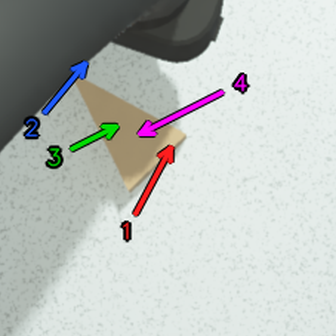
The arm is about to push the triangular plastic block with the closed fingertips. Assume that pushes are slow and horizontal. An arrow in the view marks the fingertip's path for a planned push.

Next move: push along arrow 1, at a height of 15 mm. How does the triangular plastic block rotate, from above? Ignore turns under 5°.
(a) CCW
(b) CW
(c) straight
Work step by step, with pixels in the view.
The push goes from (135, 213) to (170, 148).
In the view, it goes mostly up.
The center of mass is at (128, 133).
The push's line passes right of the center of mass.
Pushing up, right of the center of mass, turns it counterclockwise.
Answer: a
